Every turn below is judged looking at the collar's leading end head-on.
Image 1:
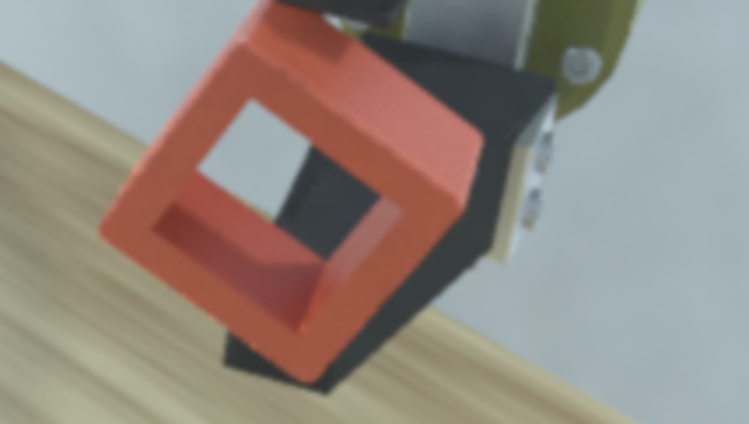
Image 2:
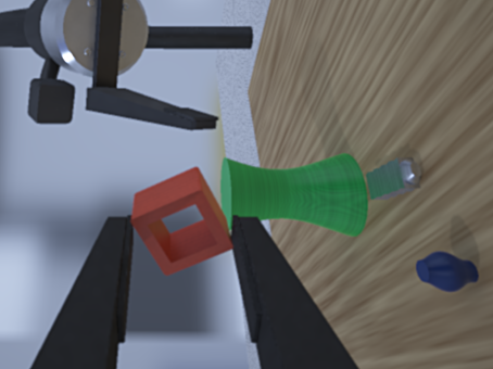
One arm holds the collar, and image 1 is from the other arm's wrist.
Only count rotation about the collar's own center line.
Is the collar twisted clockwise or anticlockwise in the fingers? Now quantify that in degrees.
Clockwise, 27 degrees
